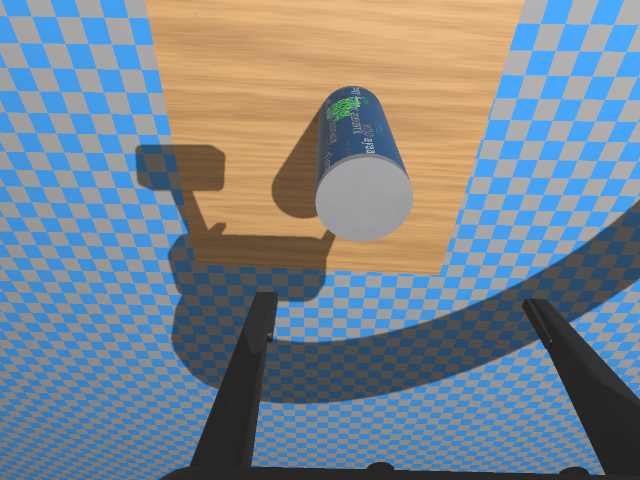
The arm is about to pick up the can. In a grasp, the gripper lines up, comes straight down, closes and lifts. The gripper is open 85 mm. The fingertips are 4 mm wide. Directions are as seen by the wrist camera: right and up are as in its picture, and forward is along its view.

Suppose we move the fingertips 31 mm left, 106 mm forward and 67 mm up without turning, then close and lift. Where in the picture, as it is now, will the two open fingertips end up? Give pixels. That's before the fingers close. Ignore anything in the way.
(247, 163) and (383, 166)

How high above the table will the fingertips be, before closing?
94 mm

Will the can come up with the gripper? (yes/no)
no

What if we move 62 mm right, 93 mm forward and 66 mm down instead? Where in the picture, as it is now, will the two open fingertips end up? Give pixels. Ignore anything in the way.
(399, 384) and (542, 388)

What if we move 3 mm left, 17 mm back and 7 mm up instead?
(261, 280) and (542, 287)
